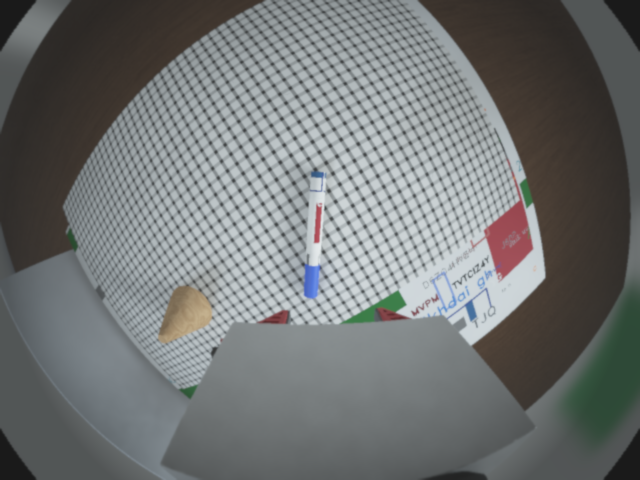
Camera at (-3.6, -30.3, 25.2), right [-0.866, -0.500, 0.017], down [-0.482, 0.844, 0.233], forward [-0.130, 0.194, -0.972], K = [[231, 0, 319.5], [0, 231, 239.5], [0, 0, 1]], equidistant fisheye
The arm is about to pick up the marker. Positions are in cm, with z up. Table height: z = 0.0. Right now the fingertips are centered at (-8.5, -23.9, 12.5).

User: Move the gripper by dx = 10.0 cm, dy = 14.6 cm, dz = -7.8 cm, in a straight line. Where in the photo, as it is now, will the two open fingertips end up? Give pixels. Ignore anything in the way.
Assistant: (174, 325) and (211, 330)

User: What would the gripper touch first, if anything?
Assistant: The cone
